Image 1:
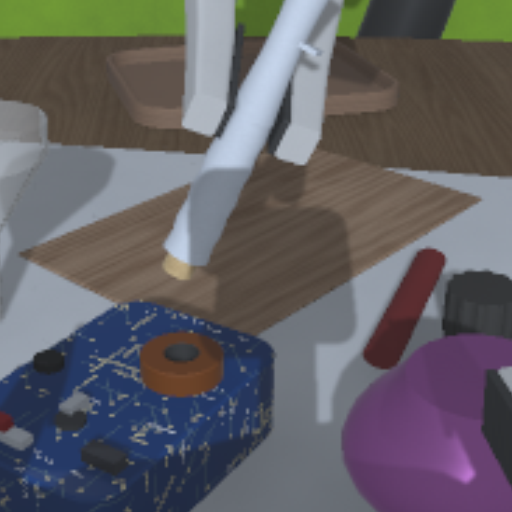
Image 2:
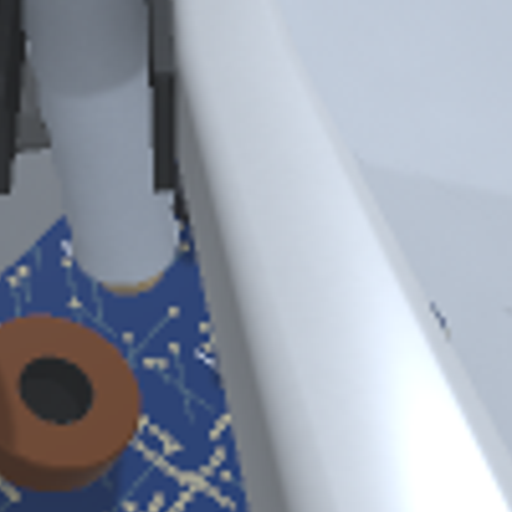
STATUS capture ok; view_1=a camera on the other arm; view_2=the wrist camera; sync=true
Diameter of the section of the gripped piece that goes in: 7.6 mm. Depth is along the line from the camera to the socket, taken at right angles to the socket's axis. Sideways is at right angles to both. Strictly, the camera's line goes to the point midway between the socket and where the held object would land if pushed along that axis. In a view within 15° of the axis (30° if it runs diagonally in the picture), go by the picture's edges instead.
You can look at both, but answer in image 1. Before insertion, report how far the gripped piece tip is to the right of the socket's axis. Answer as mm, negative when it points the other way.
-0.6
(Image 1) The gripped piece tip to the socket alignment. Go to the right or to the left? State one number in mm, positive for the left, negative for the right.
-0.6
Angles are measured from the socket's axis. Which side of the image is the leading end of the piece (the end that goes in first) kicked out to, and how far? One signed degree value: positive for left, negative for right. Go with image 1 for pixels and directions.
24°
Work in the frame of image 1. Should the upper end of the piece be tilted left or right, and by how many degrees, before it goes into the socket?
Left, 24 degrees
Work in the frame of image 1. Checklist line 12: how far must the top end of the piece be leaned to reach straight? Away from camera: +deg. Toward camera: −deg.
-2°
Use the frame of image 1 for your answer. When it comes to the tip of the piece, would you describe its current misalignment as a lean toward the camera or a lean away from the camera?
Toward
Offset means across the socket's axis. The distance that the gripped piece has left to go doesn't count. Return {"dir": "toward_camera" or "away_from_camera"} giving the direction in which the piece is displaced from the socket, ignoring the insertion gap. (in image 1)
{"dir": "toward_camera"}
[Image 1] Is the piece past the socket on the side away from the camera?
No
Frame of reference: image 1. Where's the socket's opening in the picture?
(181, 352)
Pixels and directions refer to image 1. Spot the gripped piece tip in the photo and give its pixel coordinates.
(177, 271)
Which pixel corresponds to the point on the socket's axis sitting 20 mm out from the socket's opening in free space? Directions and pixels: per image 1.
(179, 279)
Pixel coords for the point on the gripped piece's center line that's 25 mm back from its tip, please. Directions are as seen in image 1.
(221, 177)
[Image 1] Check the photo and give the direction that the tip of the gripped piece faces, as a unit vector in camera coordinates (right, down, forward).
[-0.41, 0.85, 0.33]
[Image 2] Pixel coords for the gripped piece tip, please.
(129, 265)
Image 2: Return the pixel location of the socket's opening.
(56, 390)
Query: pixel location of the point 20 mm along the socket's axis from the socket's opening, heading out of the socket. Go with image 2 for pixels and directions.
(113, 301)
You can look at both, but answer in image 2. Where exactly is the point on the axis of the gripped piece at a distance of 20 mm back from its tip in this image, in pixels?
(109, 154)
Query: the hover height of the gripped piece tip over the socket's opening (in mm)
23.5
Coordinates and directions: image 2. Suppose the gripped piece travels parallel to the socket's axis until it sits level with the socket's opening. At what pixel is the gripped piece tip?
(61, 371)
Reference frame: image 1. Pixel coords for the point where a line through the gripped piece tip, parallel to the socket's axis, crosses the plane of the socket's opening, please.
(179, 358)
